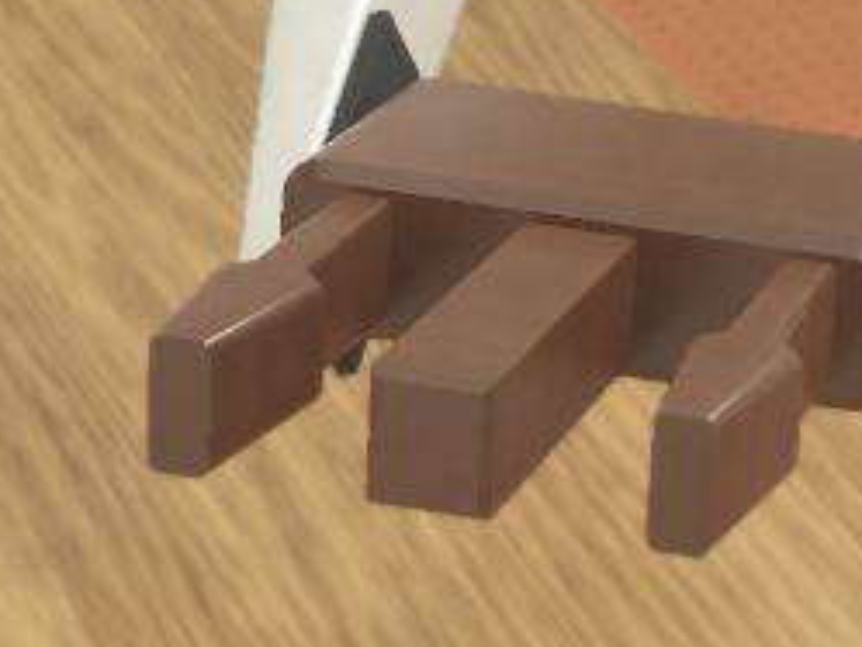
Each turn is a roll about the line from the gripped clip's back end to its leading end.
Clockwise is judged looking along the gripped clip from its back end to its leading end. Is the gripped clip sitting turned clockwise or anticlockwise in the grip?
Anticlockwise
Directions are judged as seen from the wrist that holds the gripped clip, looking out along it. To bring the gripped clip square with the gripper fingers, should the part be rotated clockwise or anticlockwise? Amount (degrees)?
17° clockwise
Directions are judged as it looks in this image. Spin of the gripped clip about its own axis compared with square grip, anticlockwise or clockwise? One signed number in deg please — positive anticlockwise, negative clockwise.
-17
